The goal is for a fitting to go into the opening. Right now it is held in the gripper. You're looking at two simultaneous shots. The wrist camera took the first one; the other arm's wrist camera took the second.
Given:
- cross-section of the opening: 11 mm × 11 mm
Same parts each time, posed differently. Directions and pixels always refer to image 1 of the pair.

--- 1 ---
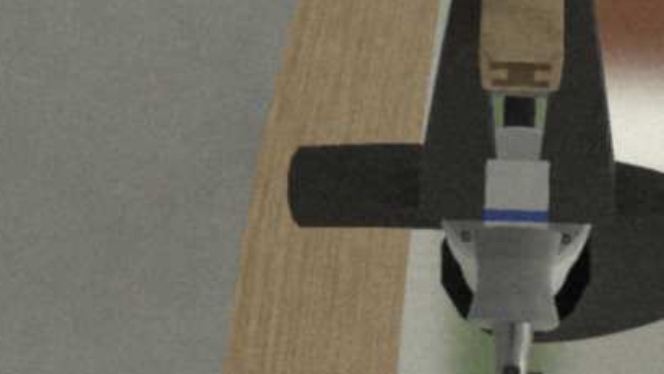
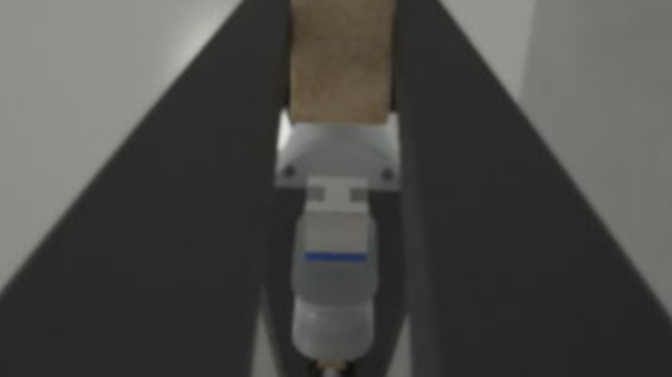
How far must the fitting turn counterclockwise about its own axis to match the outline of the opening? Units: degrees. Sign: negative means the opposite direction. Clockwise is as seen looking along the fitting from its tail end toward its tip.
0

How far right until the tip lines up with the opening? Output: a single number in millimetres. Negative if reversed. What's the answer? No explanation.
0.0

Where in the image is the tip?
(517, 168)

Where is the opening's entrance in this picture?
(520, 75)

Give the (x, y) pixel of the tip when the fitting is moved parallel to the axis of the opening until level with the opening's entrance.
(520, 75)

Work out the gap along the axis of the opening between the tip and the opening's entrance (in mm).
18.6 mm

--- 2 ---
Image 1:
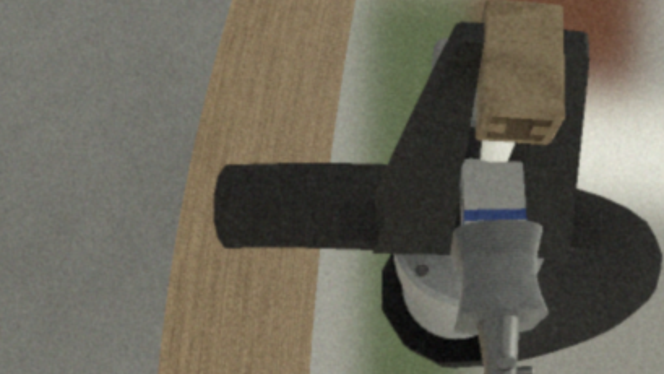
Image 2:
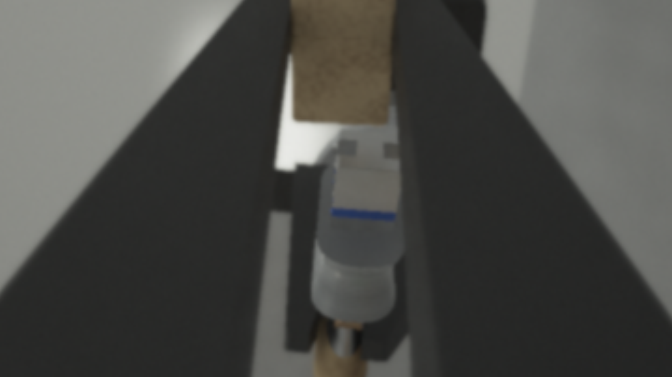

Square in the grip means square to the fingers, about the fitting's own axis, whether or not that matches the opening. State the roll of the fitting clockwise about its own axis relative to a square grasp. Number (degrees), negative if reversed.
+7

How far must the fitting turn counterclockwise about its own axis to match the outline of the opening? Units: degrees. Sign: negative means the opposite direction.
-1

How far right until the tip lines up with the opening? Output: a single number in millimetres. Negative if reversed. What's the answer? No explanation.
+5.1

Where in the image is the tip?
(489, 172)

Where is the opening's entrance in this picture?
(518, 129)

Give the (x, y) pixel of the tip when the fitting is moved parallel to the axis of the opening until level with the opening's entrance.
(490, 128)

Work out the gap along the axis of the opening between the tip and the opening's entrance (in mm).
8.7 mm
